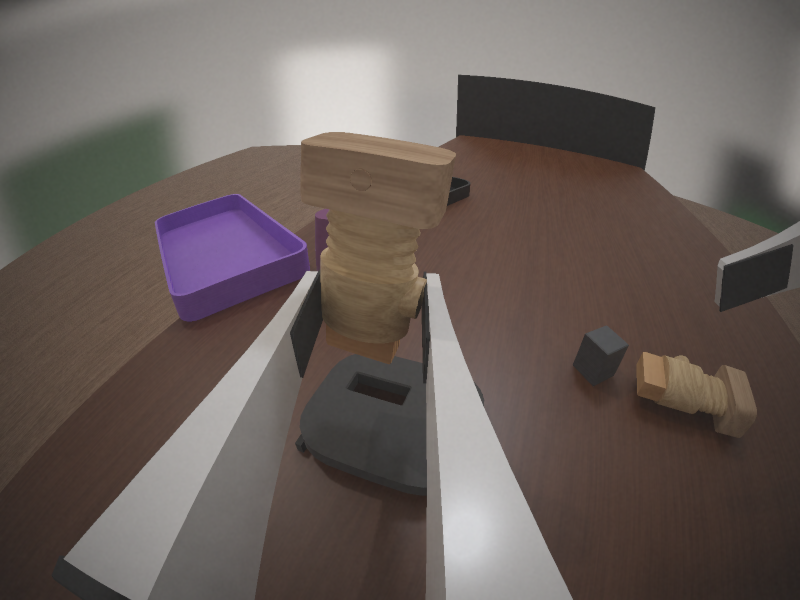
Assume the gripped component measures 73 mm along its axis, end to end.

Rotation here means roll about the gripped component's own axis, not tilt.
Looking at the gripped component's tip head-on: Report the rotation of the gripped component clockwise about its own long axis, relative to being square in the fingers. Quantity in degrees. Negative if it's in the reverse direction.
-15
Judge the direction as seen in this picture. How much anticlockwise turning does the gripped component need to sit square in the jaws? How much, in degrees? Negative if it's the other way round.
15
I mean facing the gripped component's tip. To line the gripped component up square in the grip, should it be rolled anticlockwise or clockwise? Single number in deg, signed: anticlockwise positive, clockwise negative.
-15
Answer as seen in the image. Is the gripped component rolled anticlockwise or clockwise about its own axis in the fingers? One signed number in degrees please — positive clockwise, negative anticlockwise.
15
